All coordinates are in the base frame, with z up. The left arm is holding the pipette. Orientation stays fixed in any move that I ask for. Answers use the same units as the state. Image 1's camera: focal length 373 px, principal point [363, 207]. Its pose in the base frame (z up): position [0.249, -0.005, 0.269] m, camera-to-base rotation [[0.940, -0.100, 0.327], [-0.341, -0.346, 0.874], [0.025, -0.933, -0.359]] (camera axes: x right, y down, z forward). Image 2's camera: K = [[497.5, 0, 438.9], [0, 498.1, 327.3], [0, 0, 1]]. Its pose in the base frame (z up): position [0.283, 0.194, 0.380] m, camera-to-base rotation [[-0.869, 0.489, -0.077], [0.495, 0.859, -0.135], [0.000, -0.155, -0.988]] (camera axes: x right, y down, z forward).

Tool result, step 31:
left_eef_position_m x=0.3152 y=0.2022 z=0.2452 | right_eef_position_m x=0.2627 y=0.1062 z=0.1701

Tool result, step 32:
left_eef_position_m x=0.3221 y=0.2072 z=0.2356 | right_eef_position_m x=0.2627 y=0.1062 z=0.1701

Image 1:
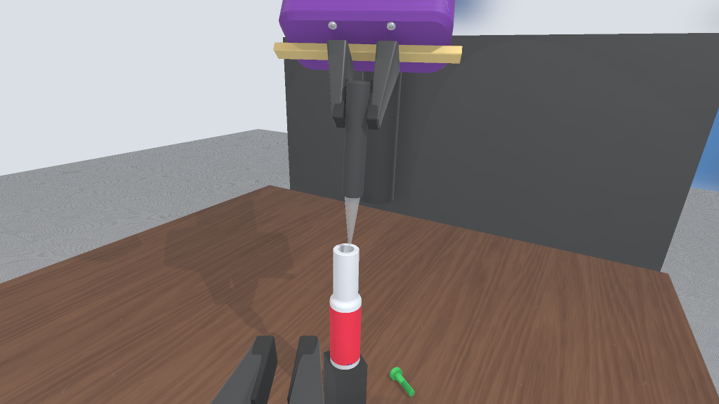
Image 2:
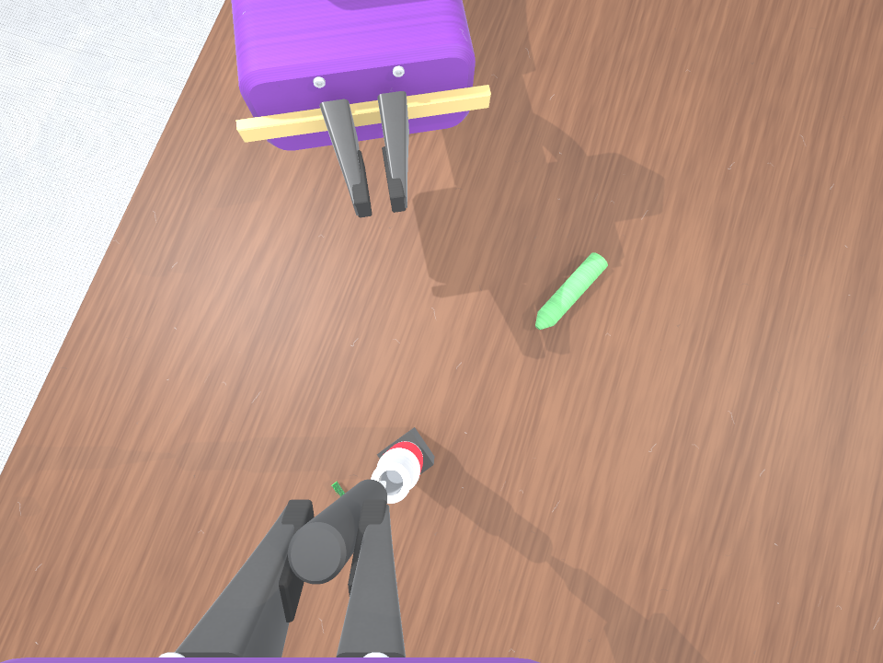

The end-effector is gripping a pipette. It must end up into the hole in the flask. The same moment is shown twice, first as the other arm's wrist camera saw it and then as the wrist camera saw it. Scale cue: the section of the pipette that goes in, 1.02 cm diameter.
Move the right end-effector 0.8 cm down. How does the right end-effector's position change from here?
x=0.0000 y=0.0000 z=-0.0080
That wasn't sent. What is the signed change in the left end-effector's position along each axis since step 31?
x=0.0069 y=0.0050 z=-0.0096
